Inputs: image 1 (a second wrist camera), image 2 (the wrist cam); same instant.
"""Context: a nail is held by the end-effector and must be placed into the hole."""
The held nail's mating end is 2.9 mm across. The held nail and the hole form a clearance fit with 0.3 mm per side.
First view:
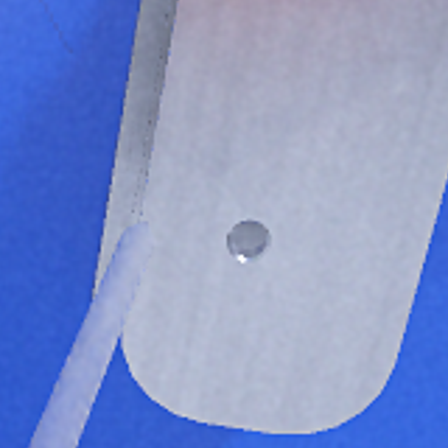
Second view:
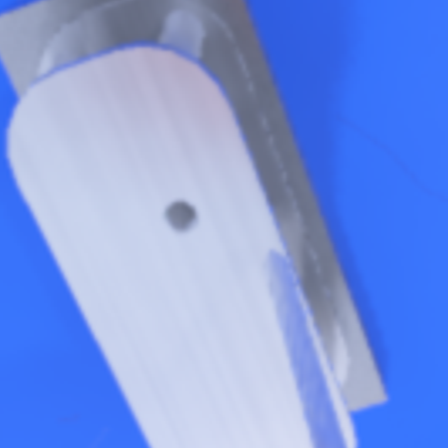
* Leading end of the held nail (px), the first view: x=145, y=223
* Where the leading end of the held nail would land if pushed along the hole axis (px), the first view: x=148, y=184
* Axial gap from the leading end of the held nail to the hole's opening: 9 mm

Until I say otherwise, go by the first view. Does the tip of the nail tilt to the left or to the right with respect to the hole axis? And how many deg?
6° right
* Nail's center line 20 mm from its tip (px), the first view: x=108, y=312
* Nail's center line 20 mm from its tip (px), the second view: x=294, y=329

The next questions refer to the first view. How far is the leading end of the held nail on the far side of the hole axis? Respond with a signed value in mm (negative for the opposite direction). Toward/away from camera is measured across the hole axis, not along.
-5

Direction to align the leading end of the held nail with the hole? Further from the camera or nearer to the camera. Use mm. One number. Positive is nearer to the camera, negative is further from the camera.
-5
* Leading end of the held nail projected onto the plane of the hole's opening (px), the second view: x=272, y=221
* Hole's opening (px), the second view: x=181, y=217

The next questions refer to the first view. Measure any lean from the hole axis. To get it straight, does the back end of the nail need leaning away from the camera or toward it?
Away from the camera

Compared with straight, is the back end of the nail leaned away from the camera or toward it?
Toward the camera
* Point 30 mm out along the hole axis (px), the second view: x=163, y=331
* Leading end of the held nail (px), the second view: x=271, y=250
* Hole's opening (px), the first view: x=249, y=241

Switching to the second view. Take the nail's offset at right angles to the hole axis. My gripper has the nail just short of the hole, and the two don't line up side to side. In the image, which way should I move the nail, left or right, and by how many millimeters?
Left, 11 mm
